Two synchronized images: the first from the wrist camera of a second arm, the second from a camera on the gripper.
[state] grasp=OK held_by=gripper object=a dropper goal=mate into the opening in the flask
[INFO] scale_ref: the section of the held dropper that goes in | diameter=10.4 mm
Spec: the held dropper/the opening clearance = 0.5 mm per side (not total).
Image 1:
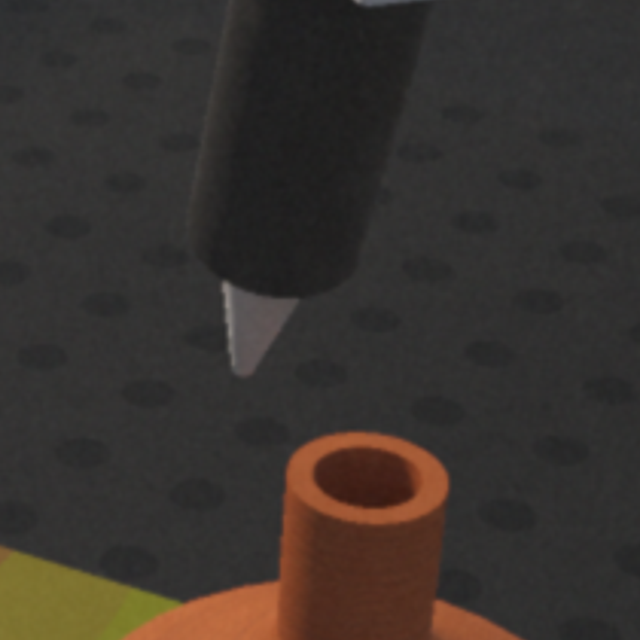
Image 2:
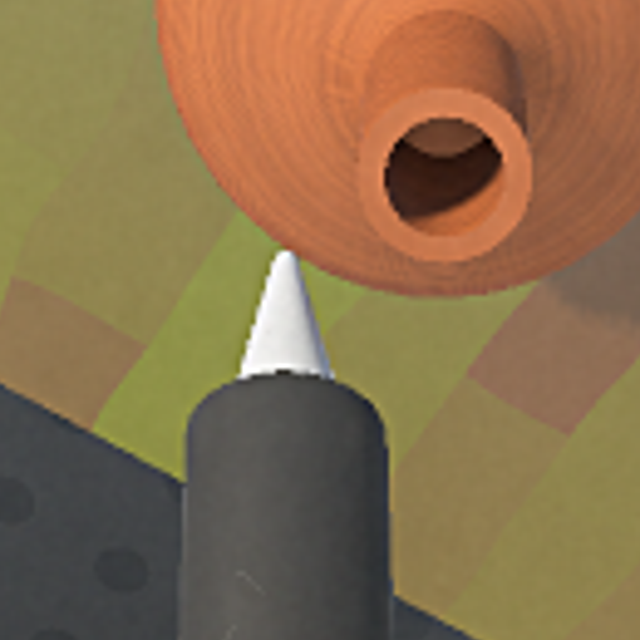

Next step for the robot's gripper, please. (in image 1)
Tilt the dropper's back end 7 degrees to the left and 18 degrees away from the viewer, pivoting on its tip. Move the dropper 1.34 cm to the right and 0.44 cm away from the viewer. Then slide it straight in.
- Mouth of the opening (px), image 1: (367, 477)
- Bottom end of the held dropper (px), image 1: (242, 368)
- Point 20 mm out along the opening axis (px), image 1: (382, 312)
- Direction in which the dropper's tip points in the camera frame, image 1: [-0.04, 0.65, 0.76]
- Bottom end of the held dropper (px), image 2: (286, 260)
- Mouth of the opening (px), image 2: (444, 178)
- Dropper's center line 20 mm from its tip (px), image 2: (286, 439)
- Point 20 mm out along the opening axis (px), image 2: (445, 277)
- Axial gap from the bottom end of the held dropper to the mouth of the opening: 1.49 cm
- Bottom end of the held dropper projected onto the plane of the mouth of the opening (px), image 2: (296, 188)
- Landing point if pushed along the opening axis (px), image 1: (235, 490)
